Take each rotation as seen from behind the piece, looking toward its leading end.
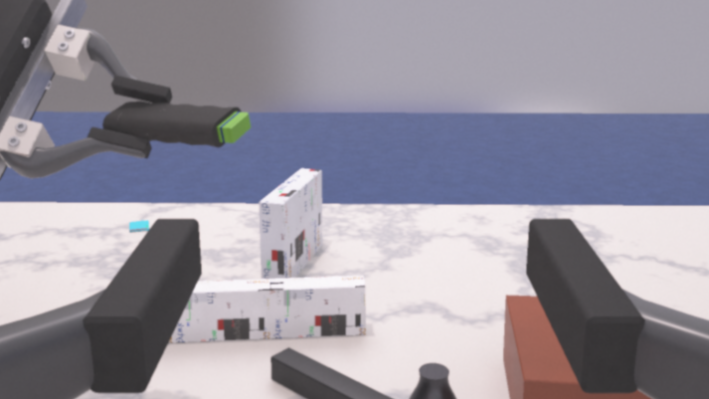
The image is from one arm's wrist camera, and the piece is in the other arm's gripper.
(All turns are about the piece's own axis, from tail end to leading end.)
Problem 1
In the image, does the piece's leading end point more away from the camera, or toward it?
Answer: toward

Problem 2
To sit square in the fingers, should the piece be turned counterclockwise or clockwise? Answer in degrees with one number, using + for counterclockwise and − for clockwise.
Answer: -32
